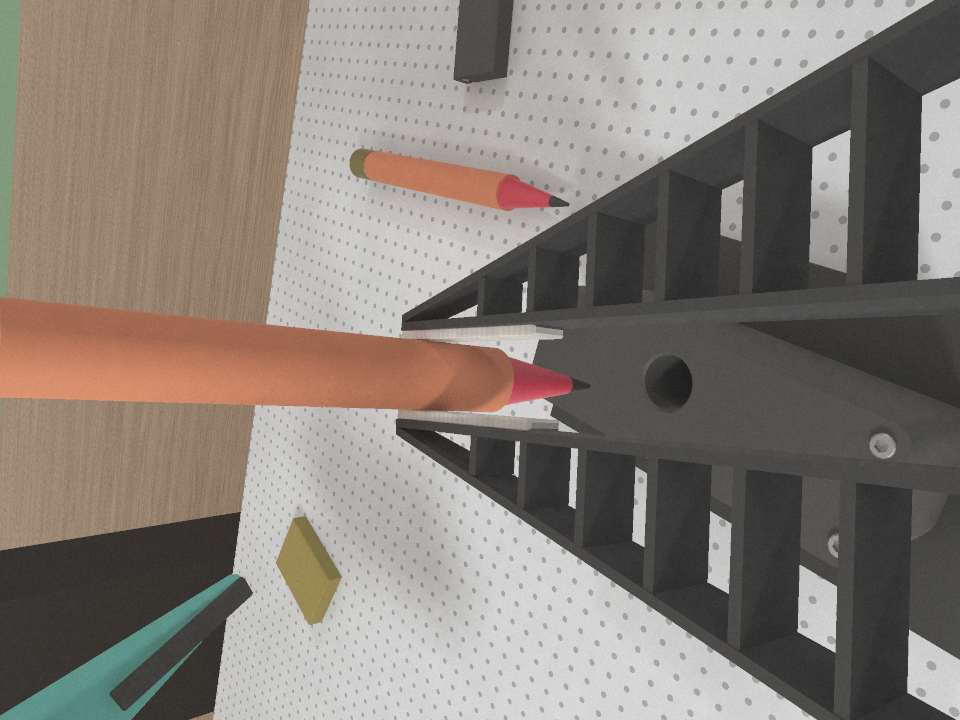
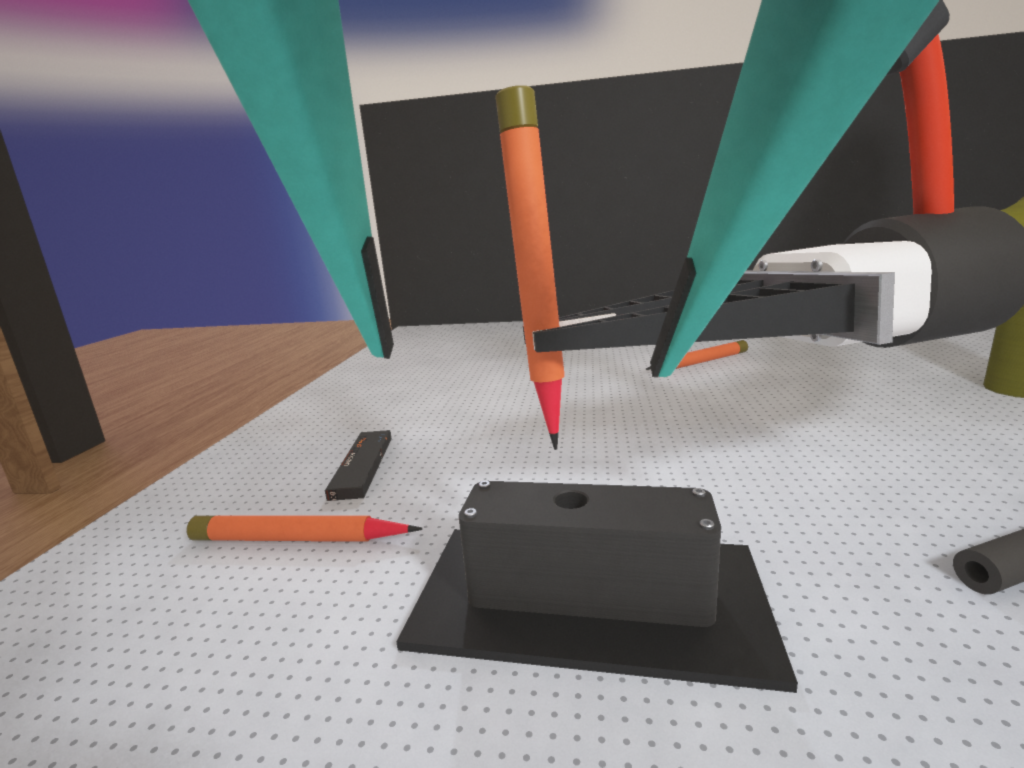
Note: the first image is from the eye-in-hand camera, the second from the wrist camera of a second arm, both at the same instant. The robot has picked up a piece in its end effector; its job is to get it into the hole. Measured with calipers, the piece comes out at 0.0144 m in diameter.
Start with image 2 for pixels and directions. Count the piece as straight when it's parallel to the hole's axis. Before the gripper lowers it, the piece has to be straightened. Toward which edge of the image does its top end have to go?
Right
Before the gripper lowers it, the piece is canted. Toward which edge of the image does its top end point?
Left
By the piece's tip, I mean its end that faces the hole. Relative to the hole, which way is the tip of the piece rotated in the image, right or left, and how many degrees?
Right, 4 degrees
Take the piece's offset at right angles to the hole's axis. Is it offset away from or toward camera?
Toward
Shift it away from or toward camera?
Away
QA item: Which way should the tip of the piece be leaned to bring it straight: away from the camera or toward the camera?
The tip should be leaned 4° away from the camera.
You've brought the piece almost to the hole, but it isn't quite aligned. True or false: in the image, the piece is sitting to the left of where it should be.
True
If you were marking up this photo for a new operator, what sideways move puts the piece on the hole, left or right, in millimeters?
Right, 6 mm
